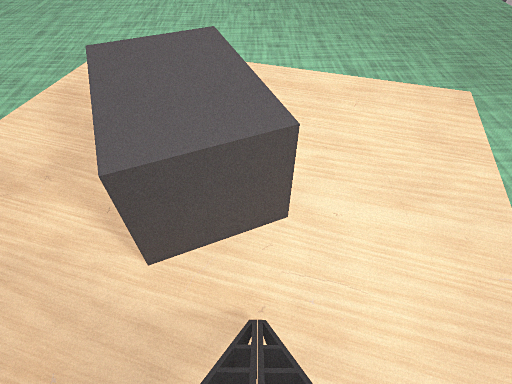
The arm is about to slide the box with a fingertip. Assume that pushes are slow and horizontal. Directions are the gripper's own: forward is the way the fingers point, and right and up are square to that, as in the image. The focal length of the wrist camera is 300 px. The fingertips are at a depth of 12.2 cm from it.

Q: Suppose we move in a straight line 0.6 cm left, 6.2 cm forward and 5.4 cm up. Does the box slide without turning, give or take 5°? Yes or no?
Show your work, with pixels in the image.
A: The push goes from (257, 325) to (247, 180).
In the image, it goes mostly up.
The center of mass is at (185, 130). Projected to the push's height, it's at (192, 162).
The push's line passes right of the center of mass.
Pushing up, right of the center of mass, turns it counterclockwise.
Answer: No
